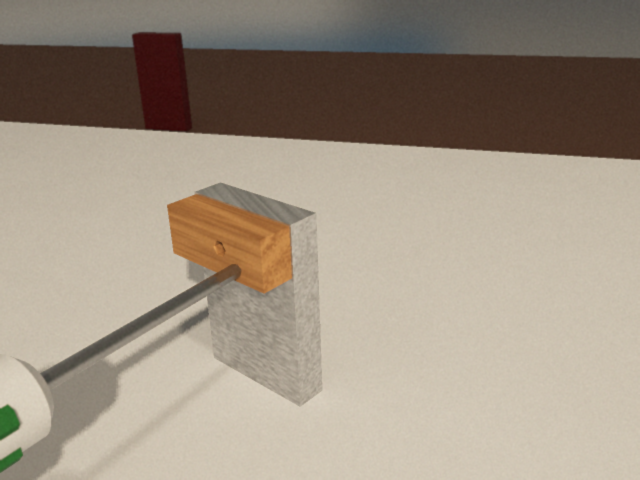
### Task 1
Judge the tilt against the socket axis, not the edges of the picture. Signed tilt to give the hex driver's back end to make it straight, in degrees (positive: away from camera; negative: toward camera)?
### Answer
+9°
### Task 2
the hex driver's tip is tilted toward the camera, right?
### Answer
no
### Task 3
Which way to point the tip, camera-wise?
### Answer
Toward the camera.
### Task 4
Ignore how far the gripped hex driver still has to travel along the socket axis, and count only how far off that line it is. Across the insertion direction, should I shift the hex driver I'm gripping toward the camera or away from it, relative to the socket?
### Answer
I should shift it away from the camera.
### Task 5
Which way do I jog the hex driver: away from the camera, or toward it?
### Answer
away
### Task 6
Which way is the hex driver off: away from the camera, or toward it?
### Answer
toward
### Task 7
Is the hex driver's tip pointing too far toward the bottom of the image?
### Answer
No
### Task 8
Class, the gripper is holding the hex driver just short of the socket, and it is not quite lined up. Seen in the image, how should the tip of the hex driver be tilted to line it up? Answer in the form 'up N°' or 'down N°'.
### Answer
down 3°
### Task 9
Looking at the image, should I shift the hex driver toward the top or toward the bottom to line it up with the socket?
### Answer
Shift it toward the top of the image.
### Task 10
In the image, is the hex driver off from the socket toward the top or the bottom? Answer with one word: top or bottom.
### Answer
bottom
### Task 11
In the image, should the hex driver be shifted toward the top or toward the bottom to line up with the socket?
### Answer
Toward the top
